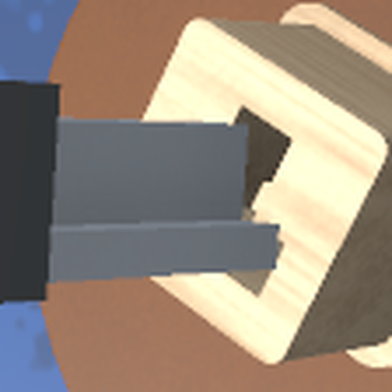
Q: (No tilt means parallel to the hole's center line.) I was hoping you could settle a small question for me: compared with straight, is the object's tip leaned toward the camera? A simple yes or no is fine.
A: Yes
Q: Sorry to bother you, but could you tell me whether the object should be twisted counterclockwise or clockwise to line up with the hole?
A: Clockwise
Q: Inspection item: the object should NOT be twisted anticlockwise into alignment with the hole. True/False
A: True
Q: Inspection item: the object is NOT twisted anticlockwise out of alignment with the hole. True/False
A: False
